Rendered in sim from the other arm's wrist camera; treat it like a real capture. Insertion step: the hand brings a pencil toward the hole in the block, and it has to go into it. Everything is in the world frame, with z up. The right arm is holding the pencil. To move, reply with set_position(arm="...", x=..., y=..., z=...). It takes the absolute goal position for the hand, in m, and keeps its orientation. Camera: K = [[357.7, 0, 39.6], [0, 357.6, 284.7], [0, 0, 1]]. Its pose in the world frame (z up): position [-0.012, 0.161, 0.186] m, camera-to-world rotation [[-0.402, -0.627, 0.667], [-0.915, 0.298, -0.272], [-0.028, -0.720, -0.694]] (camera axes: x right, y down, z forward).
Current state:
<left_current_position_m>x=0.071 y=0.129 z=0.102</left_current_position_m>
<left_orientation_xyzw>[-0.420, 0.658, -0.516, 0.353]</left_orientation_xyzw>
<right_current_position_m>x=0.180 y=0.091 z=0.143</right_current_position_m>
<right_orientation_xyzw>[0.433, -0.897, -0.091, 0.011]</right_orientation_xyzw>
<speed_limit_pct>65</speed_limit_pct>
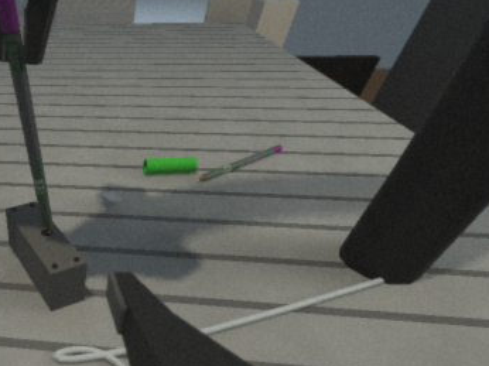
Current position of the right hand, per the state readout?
x=0.180 y=0.091 z=0.143
